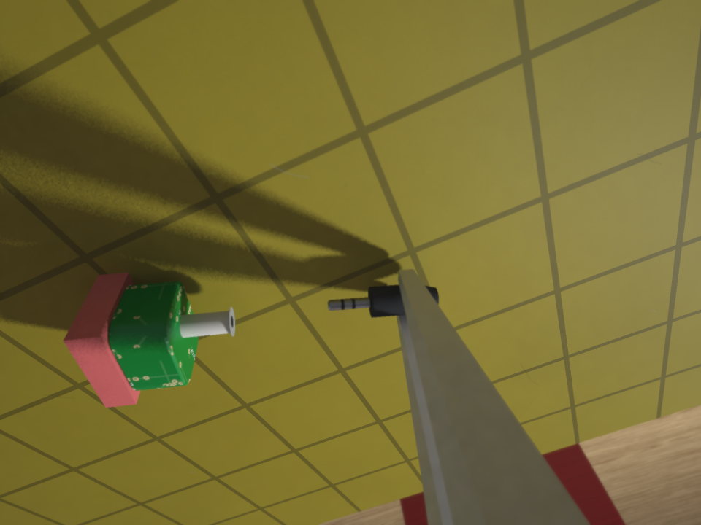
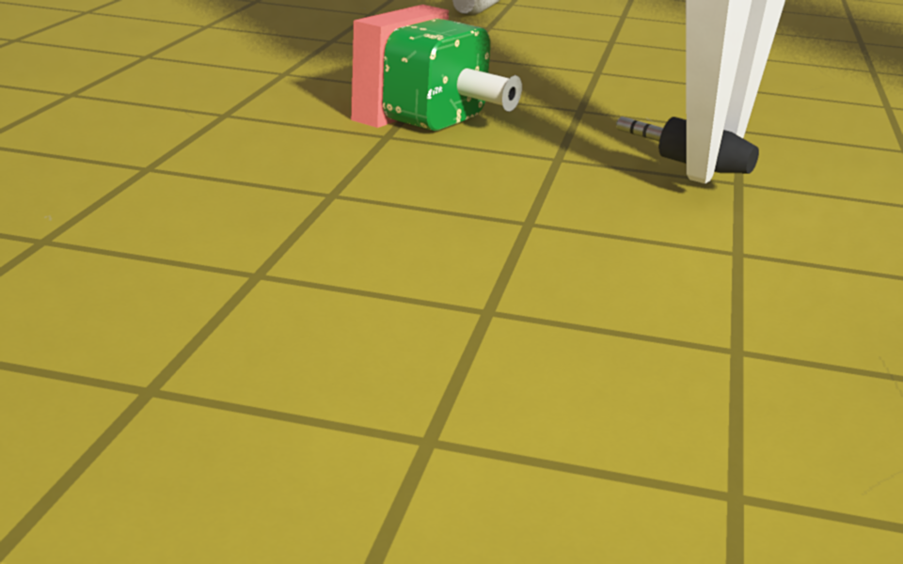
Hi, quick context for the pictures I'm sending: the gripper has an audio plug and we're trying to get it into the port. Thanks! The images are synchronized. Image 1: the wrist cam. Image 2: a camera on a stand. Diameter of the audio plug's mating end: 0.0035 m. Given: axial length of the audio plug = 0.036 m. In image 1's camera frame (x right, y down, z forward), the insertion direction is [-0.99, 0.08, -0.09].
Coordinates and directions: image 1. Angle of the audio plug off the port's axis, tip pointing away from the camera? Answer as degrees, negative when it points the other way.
-1.9
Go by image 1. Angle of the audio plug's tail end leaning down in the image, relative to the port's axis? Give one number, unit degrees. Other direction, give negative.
0.9
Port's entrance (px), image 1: [232, 321]
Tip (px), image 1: [327, 305]
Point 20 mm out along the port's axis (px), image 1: [295, 315]
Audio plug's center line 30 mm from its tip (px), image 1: [418, 298]
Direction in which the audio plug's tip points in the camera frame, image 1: [-0.99, 0.07, -0.12]
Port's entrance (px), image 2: [511, 93]
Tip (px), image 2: [618, 122]
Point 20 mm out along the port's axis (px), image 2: [578, 110]
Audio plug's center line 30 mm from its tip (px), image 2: [729, 153]
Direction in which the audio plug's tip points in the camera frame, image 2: [-0.80, -0.31, 0.52]
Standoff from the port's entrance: 31 mm
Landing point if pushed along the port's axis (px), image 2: [515, 96]
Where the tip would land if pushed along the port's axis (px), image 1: [231, 314]
